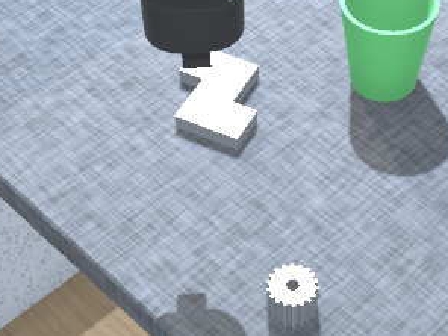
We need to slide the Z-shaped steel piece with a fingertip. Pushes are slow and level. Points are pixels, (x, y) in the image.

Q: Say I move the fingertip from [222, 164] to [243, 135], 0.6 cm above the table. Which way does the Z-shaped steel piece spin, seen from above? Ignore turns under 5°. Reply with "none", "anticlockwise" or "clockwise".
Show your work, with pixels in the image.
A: In the image, it goes mostly up.
The center of mass is at [217, 95].
The push's line passes right of the center of mass.
Pushing up, right of the center of mass, turns it counterclockwise.
Answer: anticlockwise
